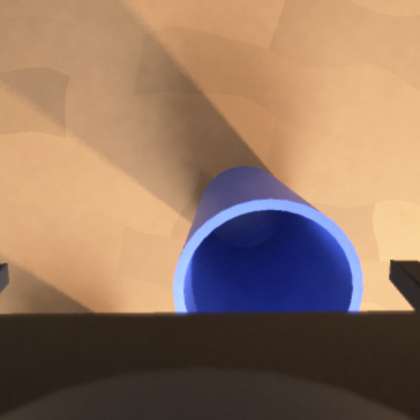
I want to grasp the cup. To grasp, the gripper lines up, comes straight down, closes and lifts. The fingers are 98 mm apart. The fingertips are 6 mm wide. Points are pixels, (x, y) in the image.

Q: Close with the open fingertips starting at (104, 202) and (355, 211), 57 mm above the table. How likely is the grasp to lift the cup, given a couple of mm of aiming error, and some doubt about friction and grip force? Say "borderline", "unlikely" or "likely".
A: borderline
